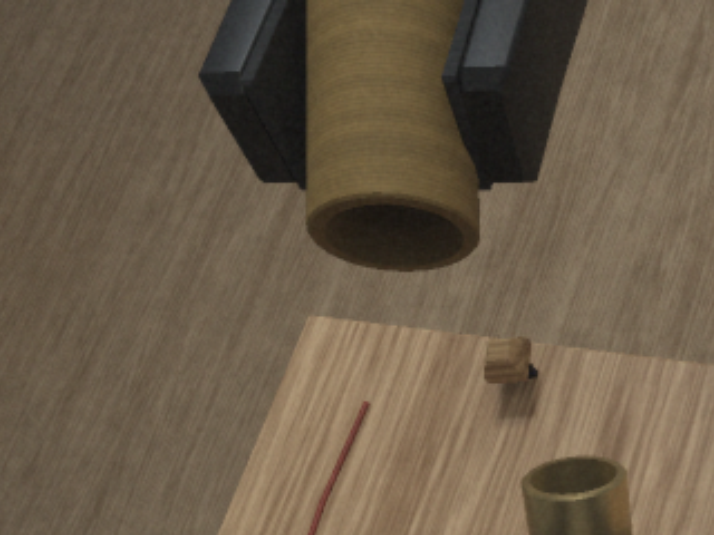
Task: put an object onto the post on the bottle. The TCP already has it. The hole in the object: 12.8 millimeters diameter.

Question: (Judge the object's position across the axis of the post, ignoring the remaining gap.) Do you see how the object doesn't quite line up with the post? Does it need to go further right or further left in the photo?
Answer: It needs to go further right.
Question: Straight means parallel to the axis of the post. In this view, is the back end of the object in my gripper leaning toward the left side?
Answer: No
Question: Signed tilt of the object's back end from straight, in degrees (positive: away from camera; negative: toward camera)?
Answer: +33.8°
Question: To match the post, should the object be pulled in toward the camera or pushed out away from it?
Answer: Pulled in
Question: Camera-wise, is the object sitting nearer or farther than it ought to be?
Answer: farther
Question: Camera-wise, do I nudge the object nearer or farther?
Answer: nearer
